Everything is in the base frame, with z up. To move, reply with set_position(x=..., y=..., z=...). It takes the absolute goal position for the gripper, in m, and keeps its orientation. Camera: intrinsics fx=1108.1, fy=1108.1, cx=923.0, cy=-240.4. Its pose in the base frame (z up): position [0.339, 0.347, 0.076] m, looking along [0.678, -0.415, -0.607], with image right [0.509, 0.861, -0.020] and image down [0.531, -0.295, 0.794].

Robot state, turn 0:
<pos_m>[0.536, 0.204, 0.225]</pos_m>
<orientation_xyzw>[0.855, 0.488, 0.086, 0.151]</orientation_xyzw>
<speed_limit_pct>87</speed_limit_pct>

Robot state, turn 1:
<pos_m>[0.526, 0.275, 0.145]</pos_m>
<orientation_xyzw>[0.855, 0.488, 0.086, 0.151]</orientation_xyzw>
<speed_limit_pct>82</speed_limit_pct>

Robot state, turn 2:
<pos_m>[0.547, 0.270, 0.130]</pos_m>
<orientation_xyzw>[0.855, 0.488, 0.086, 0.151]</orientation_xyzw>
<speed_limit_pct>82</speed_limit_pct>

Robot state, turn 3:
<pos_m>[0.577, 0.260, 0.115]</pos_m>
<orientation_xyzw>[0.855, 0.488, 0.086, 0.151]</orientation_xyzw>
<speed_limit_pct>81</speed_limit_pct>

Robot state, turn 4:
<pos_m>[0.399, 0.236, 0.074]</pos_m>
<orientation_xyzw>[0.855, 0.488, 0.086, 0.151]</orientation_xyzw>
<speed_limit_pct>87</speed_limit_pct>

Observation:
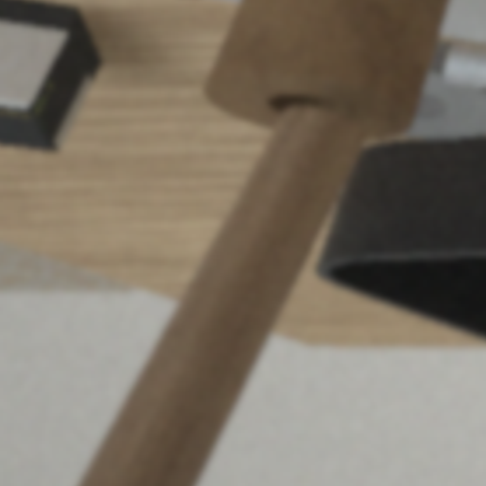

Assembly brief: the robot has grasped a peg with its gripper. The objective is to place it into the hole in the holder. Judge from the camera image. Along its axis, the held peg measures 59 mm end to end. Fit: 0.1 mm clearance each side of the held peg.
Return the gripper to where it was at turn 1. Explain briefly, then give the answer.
Now at [0.399, 0.236, 0.074]
Move by [0.127, 0.039, 0.071]
x: 0.399 + 0.127 = 0.526
y: 0.236 + 0.039 = 0.275
z: 0.074 + 0.071 = 0.145
Answer: set_position(x=0.526, y=0.275, z=0.145)

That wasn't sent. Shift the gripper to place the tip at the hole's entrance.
set_position(x=0.400, y=0.231, z=0.071)
